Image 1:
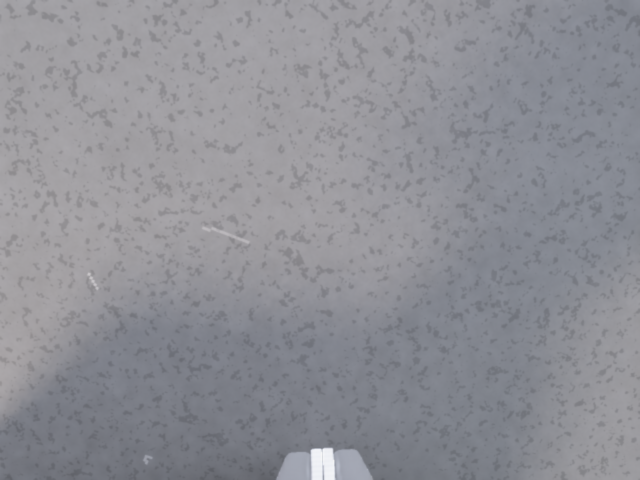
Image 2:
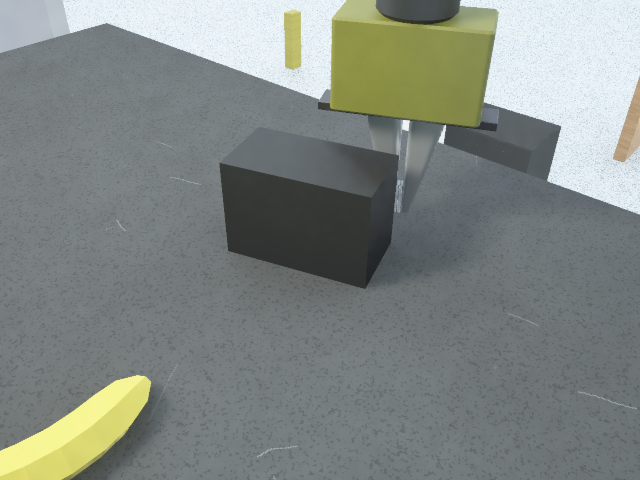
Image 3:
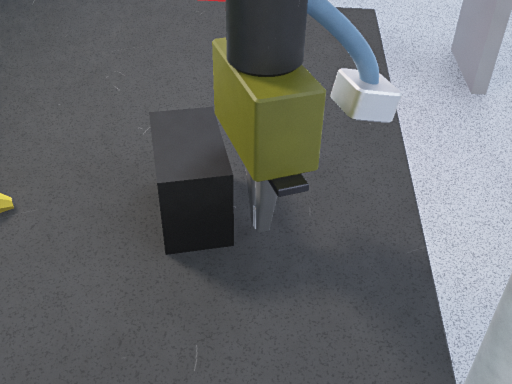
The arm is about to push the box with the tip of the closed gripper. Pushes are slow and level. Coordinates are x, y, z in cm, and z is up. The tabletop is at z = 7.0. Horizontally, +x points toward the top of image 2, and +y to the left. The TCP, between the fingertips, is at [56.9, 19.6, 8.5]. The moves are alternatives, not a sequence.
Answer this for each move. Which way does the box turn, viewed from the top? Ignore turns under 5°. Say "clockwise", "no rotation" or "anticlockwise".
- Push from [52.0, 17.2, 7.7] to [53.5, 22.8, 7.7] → no rotation
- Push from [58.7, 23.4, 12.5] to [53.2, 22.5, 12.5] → clockwise
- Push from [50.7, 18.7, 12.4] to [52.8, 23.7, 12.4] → no rotation
